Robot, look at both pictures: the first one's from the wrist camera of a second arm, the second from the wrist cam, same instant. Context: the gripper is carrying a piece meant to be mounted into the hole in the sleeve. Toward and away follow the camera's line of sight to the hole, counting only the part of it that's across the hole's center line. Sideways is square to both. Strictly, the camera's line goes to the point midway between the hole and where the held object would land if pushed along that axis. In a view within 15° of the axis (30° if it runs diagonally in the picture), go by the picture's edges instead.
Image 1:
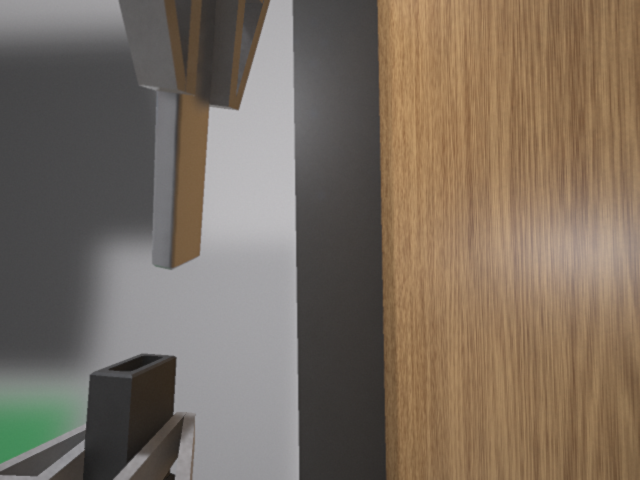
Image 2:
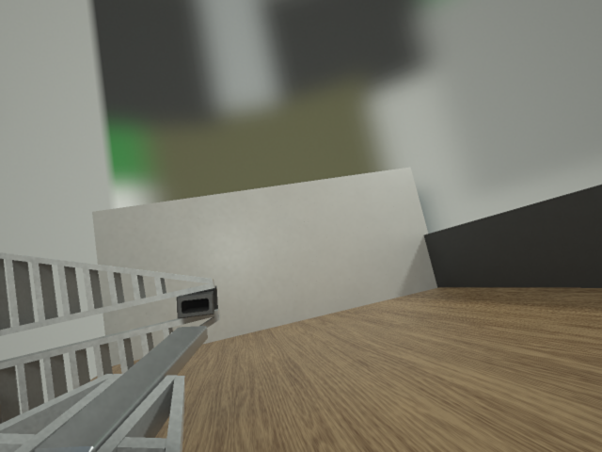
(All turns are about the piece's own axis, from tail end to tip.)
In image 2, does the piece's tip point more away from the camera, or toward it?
away
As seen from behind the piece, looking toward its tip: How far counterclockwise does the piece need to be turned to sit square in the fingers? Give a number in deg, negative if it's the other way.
-4.3
